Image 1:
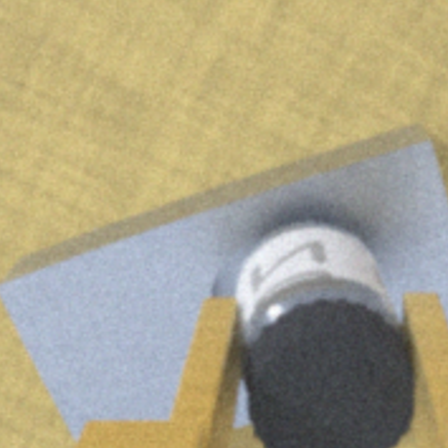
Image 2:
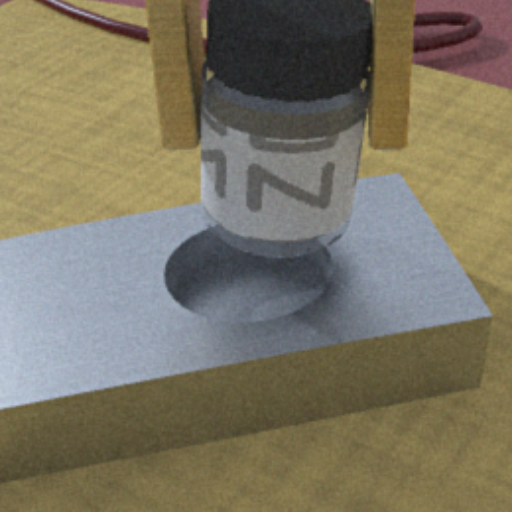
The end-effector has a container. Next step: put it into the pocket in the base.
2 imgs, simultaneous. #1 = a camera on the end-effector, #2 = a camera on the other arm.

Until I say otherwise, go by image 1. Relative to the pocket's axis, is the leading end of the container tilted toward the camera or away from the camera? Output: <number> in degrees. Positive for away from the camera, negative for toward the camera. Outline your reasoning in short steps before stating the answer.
If it were straight, the container would be seen about 23° from end-on
It's seen about 26° from end-on
Its back end leans 26 - 23 = 3° away from the camera, so its leading end points toward the camera
Answer: -3
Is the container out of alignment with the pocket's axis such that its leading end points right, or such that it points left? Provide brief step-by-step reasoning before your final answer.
Leading end at x=307, y=284
30 mm back along its center line: x=322, y=351
If it were straight, that would be at x=307, y=344
The difference has a component of 15.6 px right
At about 5.12 px/mm, that's 15.6 / 5.12 = 3.0 mm
Its back end leans asin(3.0 / 30) = 6° that way, so its leading end points left
Answer: Left
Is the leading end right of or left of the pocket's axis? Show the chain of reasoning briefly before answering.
Leading end at x=307, y=284, pocket at x=285, y=305
Gap along the axis ≈ 7.7 mm
Pushed straight in, it lands at x=307, y=272
Its miss has a component of 21.1 px right
Scale that way ≈ 4.2 px/mm
Offset = 21.1 / 4.2 = 5.0 mm
Answer: Right
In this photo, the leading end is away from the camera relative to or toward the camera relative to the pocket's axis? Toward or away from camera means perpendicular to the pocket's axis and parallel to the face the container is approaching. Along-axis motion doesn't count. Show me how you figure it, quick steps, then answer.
Image 1: leading end at x=307, y=284, pocket at x=285, y=305
Image 2: leading end at x=275, y=215, pocket at x=248, y=267
Let g be the gap along the axis, d the offset away from image 1's camera, and s the offset to the right in image 1
s ≈ 5.0 mm
In image 1 it looks -5.1 mm out along the axis: 0.41 g + 0.91 d - 0.03 s = -5.1
In image 2 it looks 10.7 mm out along the axis: 0.8 g - 0.59 d - 0.13 s = 10.7
Solving: g = 7.6 mm, d = -8.9 mm
Answer: Toward
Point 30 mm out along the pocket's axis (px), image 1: x=281, y=364
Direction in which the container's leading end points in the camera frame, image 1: [-0.13, -0.50, 0.86]
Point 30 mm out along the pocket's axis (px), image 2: x=239, y=144
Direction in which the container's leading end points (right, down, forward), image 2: [-0.09, 0.65, 0.75]
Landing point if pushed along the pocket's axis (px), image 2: x=277, y=244
